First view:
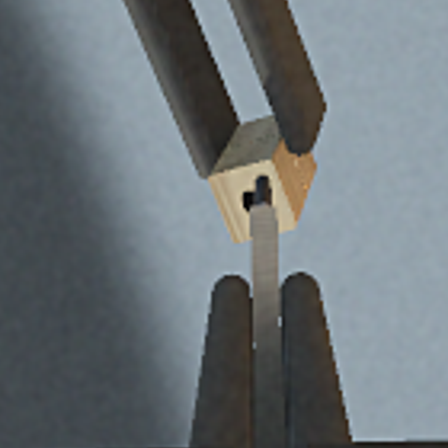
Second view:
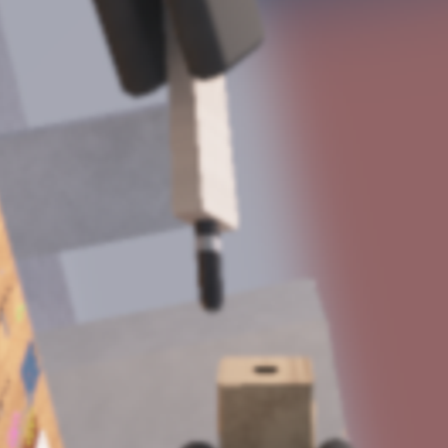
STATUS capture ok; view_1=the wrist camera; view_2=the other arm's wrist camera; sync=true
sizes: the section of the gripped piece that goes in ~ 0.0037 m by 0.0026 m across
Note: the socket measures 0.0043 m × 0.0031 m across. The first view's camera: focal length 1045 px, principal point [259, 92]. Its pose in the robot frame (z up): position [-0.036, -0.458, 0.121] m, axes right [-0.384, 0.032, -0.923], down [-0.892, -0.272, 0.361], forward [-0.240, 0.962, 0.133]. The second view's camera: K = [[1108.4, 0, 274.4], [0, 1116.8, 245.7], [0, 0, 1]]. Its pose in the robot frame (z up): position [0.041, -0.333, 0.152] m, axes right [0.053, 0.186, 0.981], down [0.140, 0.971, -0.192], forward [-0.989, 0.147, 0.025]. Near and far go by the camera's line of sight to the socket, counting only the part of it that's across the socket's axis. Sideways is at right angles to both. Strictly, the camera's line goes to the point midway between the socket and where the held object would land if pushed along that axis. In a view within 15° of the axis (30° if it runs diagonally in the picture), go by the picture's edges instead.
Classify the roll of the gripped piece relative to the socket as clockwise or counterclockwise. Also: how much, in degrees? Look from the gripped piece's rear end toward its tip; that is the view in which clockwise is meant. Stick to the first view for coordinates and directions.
Hard to tell from this view: somewhere between 43° clockwise and 6° clockwise. I'd look again from closer, or from another side.
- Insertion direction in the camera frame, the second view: [0.01, 0.99, 0.14]
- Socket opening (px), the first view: [252, 202]

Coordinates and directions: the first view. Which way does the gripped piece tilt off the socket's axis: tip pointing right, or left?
Left

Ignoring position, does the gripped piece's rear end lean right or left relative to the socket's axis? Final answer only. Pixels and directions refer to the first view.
Right
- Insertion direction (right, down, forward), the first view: [0.19, -0.33, 0.92]

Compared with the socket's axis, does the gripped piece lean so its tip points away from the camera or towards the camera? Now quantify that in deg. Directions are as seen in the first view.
15° towards

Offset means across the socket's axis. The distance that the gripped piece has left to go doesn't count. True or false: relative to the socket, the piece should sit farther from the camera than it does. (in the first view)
True

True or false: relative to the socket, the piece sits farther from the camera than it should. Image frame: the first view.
False
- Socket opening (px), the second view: [265, 369]
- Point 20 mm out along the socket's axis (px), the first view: [225, 261]
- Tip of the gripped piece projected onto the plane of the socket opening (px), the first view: [272, 157]
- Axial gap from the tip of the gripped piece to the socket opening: 9 mm
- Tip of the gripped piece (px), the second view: [212, 310]

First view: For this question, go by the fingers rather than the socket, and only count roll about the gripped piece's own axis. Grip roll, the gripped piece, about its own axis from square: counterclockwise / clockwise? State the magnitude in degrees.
Can't tell exactly from this view: probably between 6° clockwise and 31° counterclockwise. I'd look again from closer, or from another side.
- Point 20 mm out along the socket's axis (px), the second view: [263, 207]
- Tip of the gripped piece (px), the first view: [262, 179]
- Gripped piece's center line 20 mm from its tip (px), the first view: [265, 281]
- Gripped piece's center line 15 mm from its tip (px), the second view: [204, 187]
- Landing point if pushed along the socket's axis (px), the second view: [213, 384]

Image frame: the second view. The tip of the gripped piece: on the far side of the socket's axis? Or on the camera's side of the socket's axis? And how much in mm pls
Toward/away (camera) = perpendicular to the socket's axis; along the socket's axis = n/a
6 mm to the camera's side

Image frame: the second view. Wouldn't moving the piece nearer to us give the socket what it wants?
No

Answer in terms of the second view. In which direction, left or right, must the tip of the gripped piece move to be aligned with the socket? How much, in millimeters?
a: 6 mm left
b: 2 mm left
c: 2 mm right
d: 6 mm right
d

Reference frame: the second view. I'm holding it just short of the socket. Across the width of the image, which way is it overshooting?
To the left.
